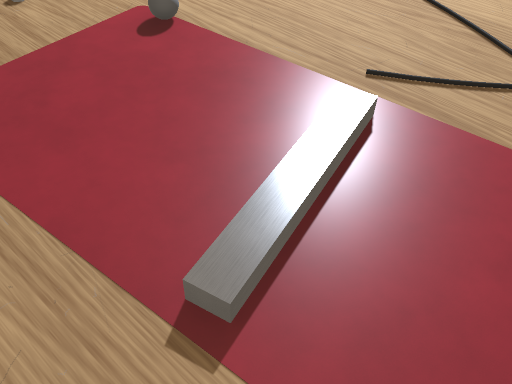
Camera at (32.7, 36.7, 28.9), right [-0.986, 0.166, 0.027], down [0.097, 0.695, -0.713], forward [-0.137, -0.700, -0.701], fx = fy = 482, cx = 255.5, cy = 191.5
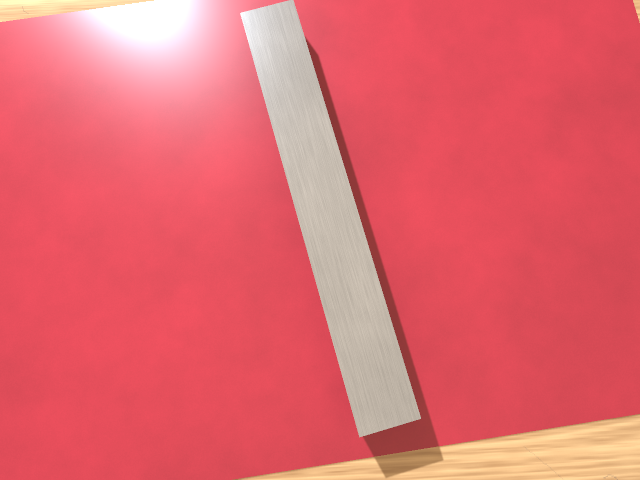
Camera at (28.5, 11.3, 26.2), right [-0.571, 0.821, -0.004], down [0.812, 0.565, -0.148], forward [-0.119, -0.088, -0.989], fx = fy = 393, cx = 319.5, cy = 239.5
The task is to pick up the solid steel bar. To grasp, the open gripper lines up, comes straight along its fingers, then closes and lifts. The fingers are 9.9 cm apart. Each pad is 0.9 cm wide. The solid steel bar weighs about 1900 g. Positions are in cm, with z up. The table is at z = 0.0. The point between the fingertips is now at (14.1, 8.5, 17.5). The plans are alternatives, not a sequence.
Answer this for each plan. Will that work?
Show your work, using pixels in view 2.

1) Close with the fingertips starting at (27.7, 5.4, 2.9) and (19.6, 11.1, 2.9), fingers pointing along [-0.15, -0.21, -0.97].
Open fingertips: (248, 231) and (401, 176)
Their height above the table: 2.9 cm
Way in: clear.
Between the pads: nothing. They close 0.5 cm short of it.
Answer: No

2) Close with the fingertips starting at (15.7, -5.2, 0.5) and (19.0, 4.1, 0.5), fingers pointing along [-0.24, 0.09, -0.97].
Open fingertips: (234, 19) and (314, 124)
Their height above the table: 0.5 cm
Way in: a finger hits the solid steel bar at (303, 123).
Answer: No
